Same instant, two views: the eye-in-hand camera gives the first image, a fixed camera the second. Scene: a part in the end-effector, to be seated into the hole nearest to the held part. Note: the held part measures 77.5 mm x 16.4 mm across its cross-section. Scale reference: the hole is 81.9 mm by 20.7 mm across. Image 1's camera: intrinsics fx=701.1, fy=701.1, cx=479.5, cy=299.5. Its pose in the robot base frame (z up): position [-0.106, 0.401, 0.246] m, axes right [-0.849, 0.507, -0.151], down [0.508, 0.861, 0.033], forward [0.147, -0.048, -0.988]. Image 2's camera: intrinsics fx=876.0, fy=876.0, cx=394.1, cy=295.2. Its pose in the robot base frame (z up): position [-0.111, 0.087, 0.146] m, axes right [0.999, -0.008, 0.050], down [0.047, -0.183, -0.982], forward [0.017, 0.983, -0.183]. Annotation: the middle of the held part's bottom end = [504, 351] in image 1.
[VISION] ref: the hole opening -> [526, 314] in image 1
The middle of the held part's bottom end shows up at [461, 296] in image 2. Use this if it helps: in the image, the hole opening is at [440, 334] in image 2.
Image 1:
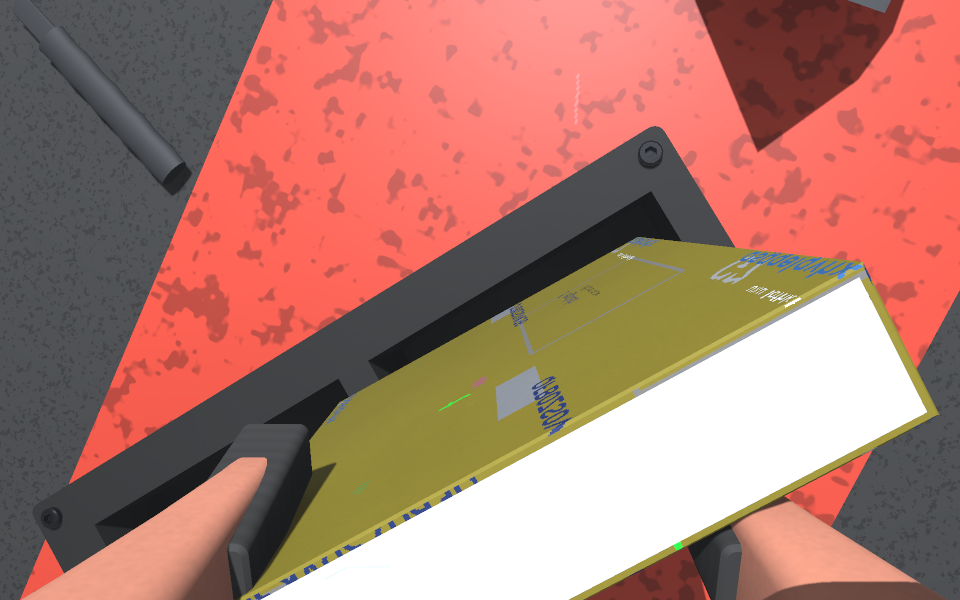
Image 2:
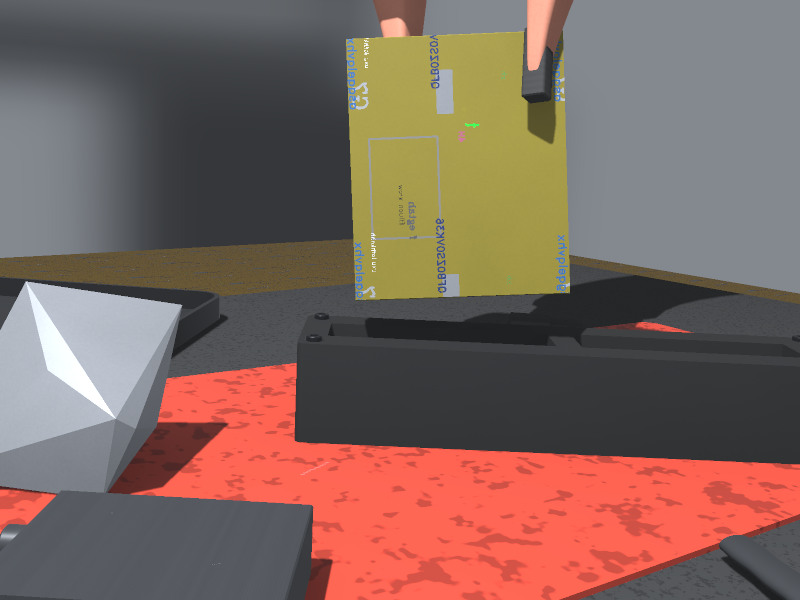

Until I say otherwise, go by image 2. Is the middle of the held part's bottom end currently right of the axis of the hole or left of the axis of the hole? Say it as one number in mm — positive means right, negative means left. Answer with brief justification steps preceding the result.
Leading end at [461, 296], hole at [440, 334]
Gap along the axis ≈ 13.8 mm
Pushed straight in, it lands at [459, 332]
Its miss has a component of 18.3 px right
Scale that way ≈ 2.7 px/mm
Offset = 18.3 / 2.7 = 6.8 mm
=> 6.8

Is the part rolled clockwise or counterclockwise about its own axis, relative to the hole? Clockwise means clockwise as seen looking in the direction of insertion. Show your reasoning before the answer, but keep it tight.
Across its leading end, its midline runs from [357, 299] to [566, 292]
Matched to the hole, that would run from [357, 300] to [565, 292]
So it's rolled about 2° clockwise
=> clockwise

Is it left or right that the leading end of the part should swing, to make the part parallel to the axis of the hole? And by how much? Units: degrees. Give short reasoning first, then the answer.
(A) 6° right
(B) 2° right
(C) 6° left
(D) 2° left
Leading end at [461, 296]
50 mm back along its center line: [457, 160]
If it were straight, that would be at [470, 160]
The difference has a component of 13.1 px left
At about 2.75 px/mm, that's 13.1 / 2.75 = 4.8 mm
Its tail end leans asin(4.8 / 50) = 6° that way, so its leading end points right
=> C

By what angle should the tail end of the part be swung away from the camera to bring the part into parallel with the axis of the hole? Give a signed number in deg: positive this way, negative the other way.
-8

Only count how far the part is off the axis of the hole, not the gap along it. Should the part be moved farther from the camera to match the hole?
No

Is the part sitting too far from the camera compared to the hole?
Yes

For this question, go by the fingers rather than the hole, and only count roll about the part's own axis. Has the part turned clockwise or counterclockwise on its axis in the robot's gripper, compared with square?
counterclockwise

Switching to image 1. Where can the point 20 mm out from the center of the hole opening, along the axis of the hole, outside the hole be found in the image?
[518, 319]

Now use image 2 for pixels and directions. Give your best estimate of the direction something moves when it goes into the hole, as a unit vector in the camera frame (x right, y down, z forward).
[-0.05, 0.98, 0.18]

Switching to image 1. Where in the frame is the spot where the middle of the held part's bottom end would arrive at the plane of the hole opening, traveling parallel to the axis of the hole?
[510, 345]

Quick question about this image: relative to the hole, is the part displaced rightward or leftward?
It's displaced leftward.

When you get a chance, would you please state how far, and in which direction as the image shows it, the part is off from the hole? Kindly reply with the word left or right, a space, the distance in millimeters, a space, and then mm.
left 3.8 mm
